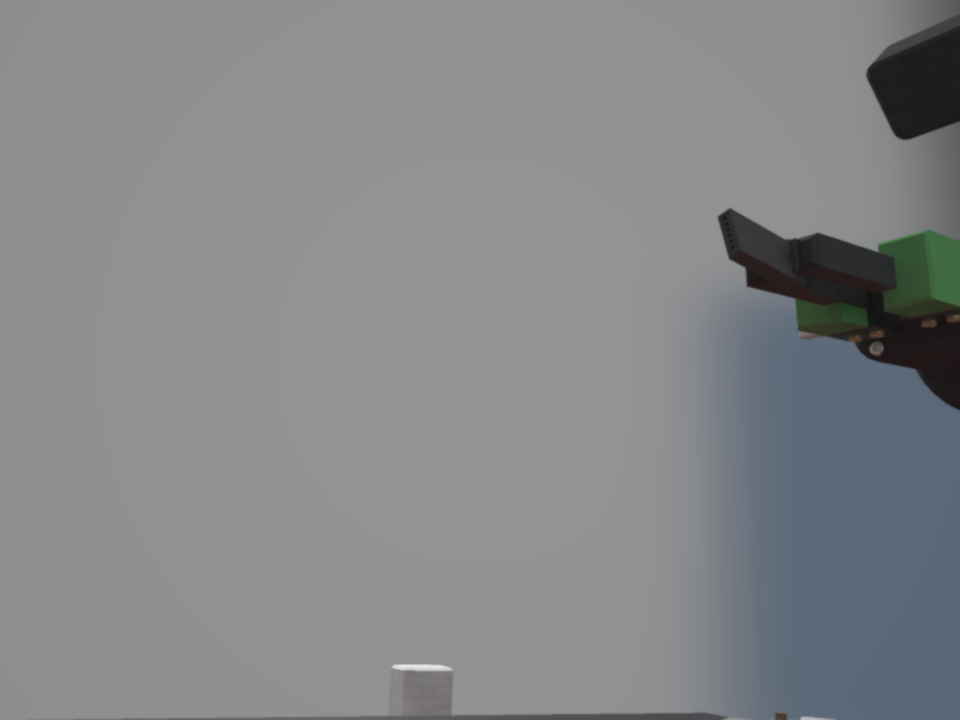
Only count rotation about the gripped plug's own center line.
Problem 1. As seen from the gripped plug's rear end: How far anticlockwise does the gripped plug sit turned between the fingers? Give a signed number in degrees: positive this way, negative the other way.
-17.7
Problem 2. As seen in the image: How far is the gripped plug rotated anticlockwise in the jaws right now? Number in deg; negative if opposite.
+17.7
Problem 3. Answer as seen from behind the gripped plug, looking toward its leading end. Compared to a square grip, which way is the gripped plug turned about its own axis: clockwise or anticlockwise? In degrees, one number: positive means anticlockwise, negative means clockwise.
-17.7
